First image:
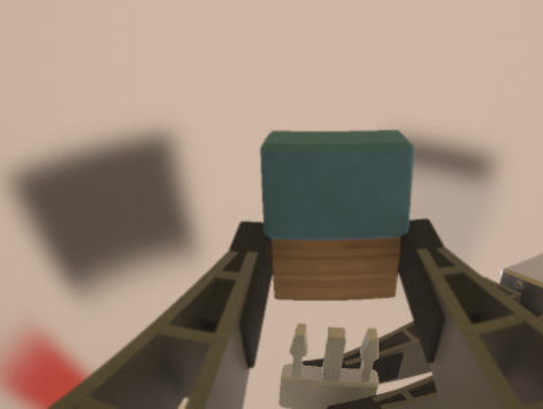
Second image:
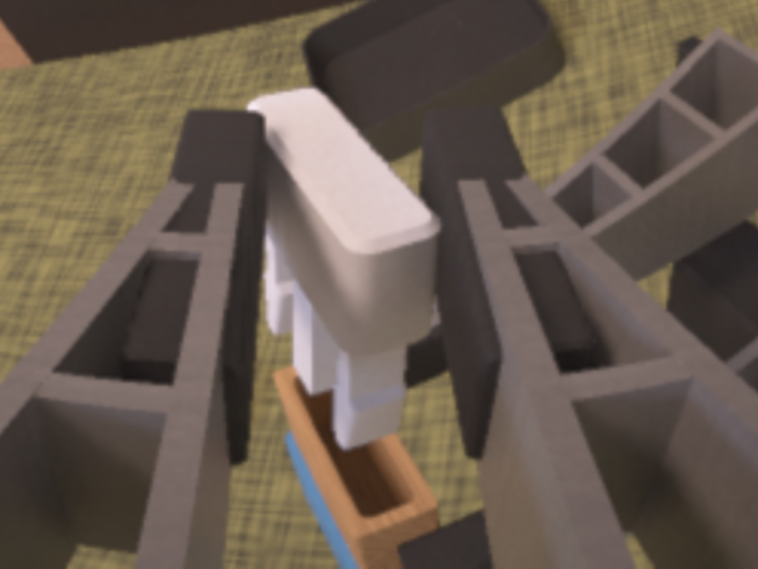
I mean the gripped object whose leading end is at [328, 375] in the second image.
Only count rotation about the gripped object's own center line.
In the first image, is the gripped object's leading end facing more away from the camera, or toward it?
Toward

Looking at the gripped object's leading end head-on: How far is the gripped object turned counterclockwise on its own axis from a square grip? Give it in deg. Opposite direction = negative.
-22.4
